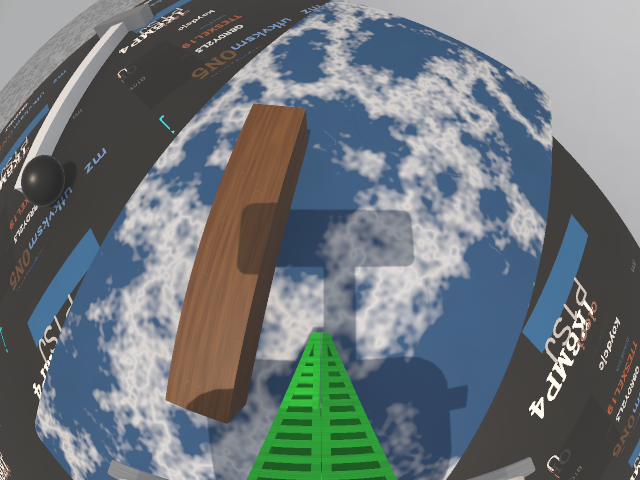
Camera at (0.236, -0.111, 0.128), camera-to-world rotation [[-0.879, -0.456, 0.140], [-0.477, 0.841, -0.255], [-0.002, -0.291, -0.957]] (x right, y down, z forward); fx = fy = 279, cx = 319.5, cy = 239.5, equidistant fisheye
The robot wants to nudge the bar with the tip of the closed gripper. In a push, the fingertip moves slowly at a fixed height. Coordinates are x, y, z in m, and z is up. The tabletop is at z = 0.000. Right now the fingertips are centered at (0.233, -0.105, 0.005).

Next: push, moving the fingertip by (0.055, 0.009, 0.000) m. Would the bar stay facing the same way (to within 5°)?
No

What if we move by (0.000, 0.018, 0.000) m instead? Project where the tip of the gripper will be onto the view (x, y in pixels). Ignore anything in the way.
(300, 372)

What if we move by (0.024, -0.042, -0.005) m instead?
(318, 235)
